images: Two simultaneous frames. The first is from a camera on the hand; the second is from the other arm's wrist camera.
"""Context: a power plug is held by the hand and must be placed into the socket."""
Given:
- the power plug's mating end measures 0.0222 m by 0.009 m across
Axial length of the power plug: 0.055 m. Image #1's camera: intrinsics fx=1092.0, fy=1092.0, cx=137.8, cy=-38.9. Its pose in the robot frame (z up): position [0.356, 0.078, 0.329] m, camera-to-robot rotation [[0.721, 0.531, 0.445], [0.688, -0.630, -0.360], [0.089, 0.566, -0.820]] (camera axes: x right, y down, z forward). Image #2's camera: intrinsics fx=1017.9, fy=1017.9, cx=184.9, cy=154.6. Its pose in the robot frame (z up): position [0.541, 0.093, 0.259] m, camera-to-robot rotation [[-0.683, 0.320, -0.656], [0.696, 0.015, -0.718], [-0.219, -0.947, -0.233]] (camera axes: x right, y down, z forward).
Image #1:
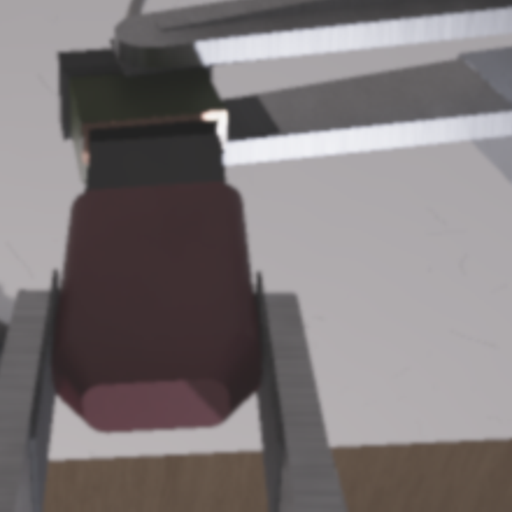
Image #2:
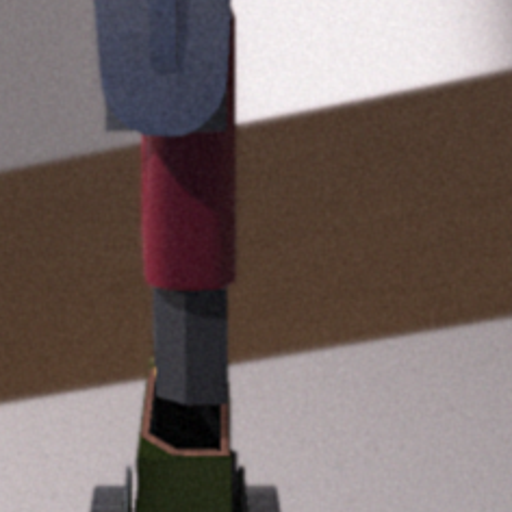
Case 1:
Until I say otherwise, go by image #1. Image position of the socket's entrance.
[154, 147]

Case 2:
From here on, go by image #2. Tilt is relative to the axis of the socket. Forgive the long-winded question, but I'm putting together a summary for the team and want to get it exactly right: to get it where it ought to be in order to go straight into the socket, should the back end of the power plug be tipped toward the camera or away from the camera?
Toward

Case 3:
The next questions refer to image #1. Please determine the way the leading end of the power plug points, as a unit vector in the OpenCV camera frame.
[0.02, -0.38, 0.92]

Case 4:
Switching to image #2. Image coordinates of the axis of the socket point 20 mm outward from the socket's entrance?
[187, 270]

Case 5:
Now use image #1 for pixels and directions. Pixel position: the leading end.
[158, 160]

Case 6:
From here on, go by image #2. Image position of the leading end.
[187, 375]

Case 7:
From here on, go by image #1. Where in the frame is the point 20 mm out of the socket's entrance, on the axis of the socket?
[176, 214]

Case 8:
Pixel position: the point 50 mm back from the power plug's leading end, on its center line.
[156, 378]

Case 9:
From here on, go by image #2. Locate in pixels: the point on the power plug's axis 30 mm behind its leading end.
[185, 160]

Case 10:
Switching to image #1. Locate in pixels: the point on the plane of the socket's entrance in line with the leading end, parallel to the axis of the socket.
[153, 147]

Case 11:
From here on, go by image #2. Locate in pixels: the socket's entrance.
[186, 402]

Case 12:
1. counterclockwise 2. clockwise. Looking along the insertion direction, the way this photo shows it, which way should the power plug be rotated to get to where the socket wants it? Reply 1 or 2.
2

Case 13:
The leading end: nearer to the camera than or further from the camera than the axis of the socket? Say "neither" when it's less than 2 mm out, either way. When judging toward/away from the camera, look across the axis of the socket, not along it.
neither

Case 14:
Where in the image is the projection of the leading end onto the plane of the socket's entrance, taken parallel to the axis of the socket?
[187, 401]
